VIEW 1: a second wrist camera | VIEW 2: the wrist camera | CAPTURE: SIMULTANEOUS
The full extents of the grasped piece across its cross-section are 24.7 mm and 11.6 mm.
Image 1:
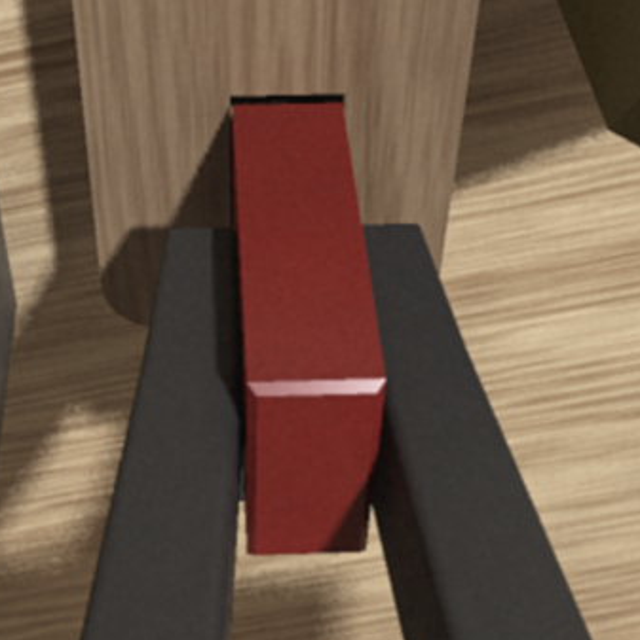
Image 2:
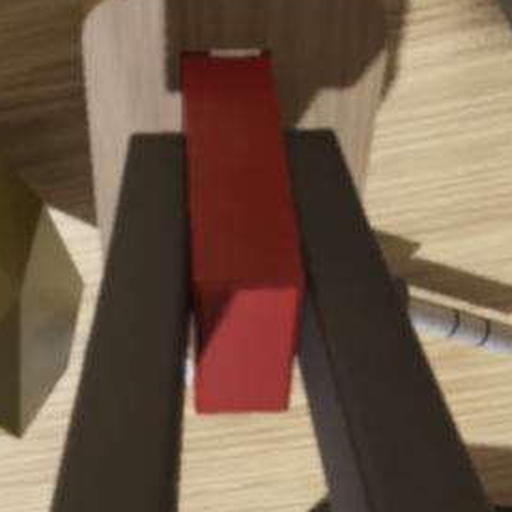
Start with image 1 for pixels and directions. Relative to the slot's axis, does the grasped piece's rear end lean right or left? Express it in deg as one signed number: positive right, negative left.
0
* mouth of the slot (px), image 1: (284, 187)
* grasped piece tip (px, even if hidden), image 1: (284, 189)
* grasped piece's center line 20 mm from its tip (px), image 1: (296, 317)
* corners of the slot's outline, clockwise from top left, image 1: (229, 95), (345, 93), (333, 267), (230, 270)
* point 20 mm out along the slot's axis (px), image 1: (296, 314)
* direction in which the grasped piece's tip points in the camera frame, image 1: [-0.04, -0.68, 0.73]
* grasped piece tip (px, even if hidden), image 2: (224, 121)
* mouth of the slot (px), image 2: (224, 122)
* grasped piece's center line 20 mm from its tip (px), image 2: (233, 224)
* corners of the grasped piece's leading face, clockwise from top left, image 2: (189, 56), (263, 55), (256, 179), (189, 181)
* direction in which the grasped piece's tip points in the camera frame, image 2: [-0.04, -0.68, 0.73]
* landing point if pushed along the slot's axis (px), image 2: (224, 120)
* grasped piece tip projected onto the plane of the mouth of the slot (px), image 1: (284, 188)
